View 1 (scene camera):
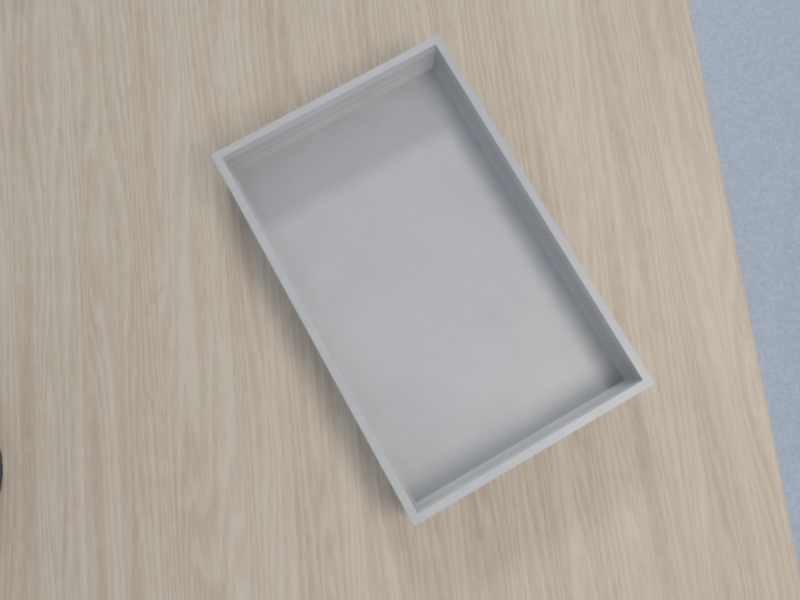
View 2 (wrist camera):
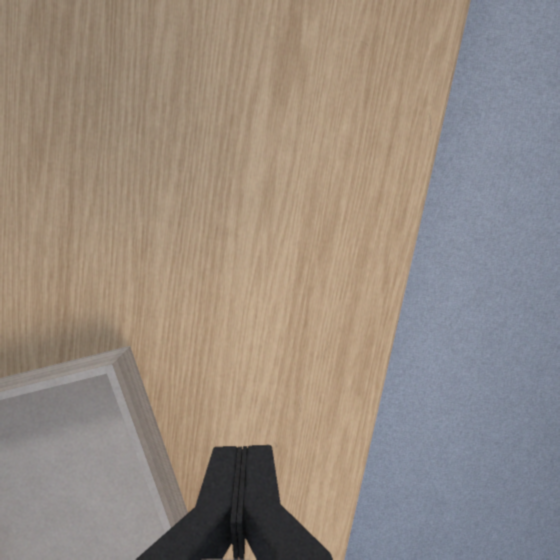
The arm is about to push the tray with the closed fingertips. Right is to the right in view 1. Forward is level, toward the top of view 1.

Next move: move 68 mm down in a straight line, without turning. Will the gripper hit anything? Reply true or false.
false
